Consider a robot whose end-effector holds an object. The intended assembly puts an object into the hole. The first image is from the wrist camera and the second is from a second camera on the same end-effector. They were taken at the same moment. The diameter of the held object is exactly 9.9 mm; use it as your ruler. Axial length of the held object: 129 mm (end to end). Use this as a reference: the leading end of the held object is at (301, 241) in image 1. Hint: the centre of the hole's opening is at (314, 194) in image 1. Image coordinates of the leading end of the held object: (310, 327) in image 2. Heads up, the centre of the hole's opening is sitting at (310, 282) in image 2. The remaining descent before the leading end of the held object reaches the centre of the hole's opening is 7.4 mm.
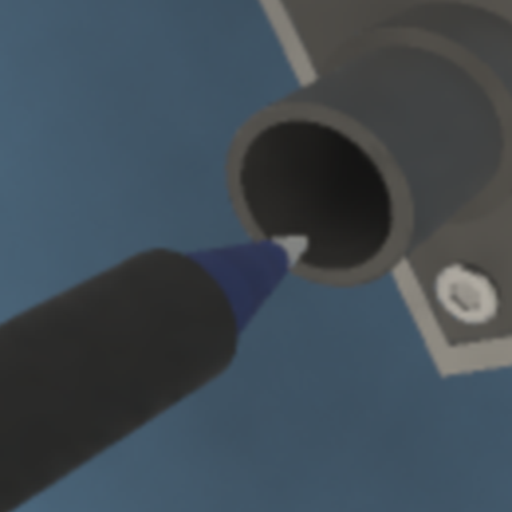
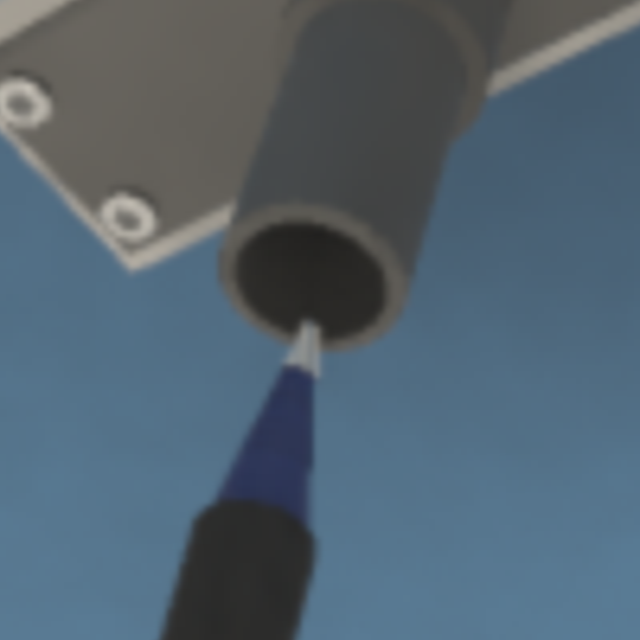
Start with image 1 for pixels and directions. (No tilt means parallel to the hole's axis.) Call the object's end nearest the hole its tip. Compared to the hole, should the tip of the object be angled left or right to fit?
Left.
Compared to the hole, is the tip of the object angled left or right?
Right.
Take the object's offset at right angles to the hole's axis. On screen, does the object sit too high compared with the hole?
No
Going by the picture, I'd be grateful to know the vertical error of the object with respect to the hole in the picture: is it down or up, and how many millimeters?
Down, 2 mm
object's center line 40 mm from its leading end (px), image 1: (57, 383)
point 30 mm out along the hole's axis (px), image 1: (179, 287)
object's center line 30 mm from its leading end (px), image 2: (234, 615)
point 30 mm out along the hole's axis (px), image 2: (227, 536)
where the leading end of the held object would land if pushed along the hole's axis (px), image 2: (329, 269)
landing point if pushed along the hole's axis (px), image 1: (330, 219)
